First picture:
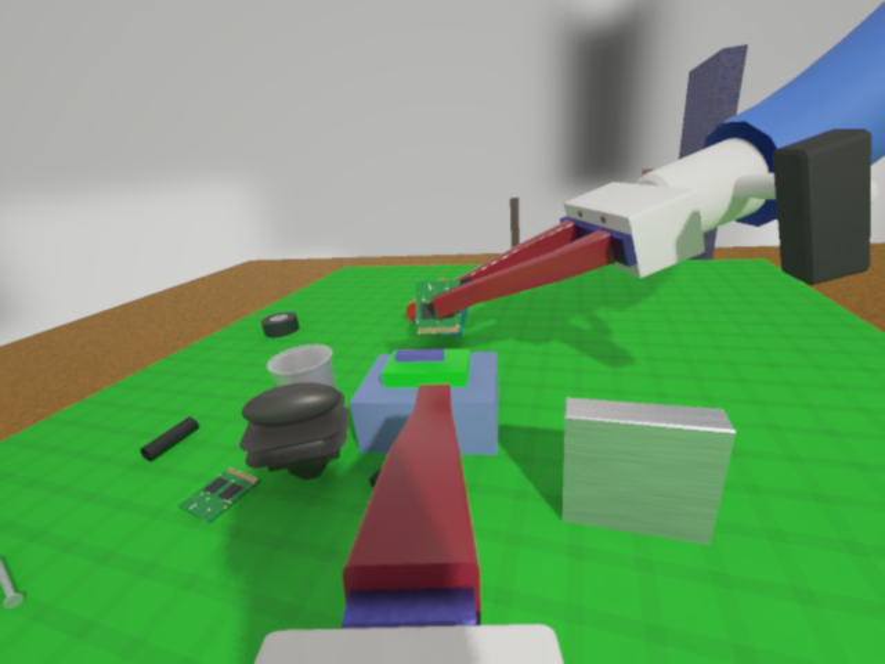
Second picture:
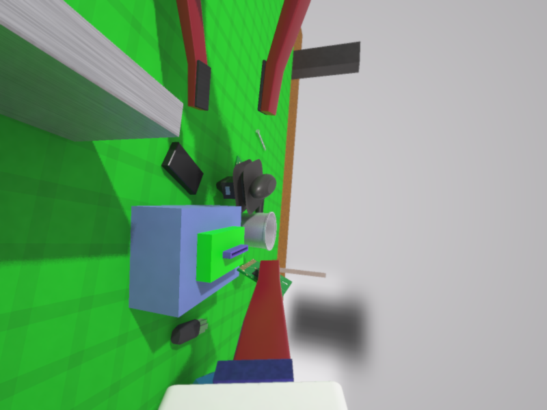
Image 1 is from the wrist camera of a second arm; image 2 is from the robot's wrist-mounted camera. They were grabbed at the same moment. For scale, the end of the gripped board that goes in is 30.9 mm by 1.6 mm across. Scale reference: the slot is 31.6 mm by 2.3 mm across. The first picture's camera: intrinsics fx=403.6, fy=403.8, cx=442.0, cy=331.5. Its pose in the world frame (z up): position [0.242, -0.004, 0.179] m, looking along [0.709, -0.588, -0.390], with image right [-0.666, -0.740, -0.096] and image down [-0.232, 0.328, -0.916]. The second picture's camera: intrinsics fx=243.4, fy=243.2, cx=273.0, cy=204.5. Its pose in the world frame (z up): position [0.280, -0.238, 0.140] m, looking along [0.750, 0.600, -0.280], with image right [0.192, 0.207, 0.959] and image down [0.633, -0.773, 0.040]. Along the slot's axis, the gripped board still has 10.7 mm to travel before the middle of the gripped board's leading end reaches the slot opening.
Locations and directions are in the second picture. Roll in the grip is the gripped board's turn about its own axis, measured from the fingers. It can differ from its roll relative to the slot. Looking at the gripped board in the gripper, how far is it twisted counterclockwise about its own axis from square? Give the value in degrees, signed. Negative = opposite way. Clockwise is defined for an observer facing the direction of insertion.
-16
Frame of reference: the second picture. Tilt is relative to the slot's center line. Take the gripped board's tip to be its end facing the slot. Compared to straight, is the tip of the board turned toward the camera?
Yes
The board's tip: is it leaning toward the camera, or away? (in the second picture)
toward
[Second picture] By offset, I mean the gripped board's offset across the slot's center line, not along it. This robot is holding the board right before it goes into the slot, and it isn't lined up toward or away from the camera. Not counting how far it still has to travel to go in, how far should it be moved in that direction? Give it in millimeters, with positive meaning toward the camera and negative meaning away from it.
-12.4 mm
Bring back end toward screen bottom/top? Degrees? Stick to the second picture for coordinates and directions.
Toward screen top, 23°
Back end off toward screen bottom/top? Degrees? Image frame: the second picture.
Toward screen bottom, 23°
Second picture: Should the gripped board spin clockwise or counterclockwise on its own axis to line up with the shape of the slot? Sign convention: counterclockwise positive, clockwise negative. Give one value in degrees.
0
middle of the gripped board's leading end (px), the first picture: (439, 333)
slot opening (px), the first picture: (419, 351)
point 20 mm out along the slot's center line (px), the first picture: (415, 324)
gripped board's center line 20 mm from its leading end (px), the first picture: (438, 304)
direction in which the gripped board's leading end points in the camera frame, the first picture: [0.03, 1.00, -0.01]
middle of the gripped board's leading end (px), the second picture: (245, 263)
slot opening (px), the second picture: (240, 251)
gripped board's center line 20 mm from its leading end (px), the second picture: (268, 277)
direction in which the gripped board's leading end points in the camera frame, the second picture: [-0.86, -0.44, 0.25]
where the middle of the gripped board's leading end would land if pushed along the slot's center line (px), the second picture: (232, 262)
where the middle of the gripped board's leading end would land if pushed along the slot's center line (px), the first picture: (440, 347)
